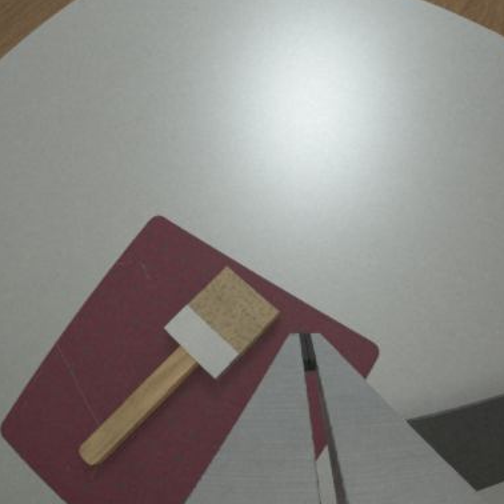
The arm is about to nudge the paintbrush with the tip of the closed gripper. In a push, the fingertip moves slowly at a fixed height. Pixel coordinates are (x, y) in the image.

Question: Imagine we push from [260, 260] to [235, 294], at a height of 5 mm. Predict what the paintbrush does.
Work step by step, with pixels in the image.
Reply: In the image, it goes mostly down.
The center of mass is at [189, 355].
The push's line passes through the center of mass.
Pushing down, through the center of mass, slides it with almost no turn.
Answer: It slides along with almost no turn.
